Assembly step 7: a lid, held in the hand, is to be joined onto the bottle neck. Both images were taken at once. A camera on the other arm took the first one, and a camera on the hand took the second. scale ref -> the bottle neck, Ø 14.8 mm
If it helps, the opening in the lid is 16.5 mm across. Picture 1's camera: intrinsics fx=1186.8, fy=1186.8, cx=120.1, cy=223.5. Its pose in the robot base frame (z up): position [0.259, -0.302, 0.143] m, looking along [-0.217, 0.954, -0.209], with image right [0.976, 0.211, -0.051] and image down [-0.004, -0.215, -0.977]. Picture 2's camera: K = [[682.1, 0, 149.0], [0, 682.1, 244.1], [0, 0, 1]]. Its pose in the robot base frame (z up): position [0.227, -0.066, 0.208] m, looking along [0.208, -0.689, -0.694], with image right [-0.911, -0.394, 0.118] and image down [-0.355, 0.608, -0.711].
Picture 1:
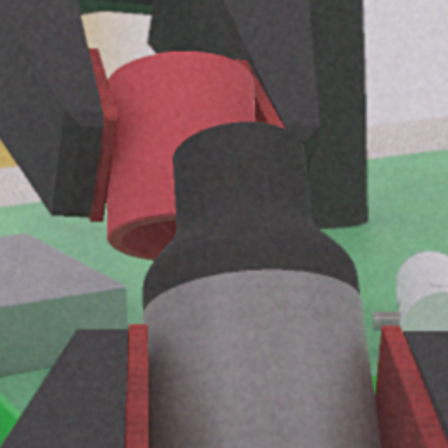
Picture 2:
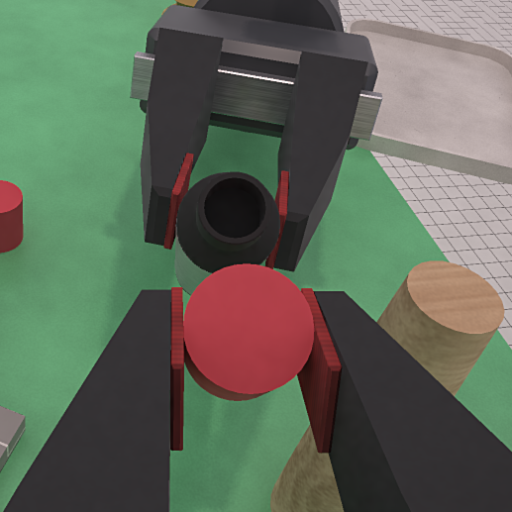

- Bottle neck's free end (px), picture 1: [237, 154]
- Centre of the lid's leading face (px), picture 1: [183, 240]
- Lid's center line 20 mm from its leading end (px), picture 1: [180, 103]
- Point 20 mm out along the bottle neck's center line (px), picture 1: [225, 8]
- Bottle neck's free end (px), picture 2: [234, 207]
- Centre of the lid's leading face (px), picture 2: [235, 345]
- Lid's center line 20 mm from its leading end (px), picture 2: [246, 329]
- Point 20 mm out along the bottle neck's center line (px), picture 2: [245, 183]
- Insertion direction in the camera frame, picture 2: [0.03, 0.15, 0.99]
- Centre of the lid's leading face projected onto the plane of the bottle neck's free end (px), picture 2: [234, 345]
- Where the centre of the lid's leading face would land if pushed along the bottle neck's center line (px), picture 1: [184, 253]
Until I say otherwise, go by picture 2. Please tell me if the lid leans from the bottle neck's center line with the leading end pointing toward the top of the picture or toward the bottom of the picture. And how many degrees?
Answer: Down, 7 degrees
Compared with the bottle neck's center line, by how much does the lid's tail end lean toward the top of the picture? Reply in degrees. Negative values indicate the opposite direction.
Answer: 7
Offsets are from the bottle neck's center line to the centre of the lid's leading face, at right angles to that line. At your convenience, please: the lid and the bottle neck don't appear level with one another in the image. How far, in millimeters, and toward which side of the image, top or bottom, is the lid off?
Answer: Toward the bottom, 27.0 mm
